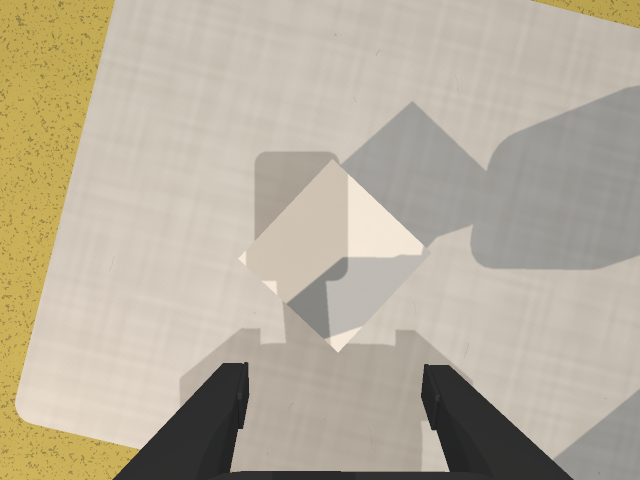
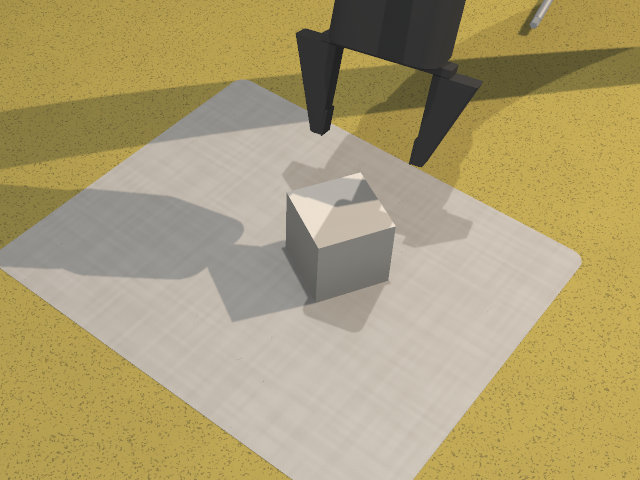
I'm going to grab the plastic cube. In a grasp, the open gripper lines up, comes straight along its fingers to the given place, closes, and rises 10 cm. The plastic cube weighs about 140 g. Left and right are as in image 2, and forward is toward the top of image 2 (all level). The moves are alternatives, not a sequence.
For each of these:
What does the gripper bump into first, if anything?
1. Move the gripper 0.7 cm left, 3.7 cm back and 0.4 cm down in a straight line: Nothing
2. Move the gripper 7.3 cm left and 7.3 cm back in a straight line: Nothing
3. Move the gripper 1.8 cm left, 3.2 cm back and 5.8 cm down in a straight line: The plastic cube
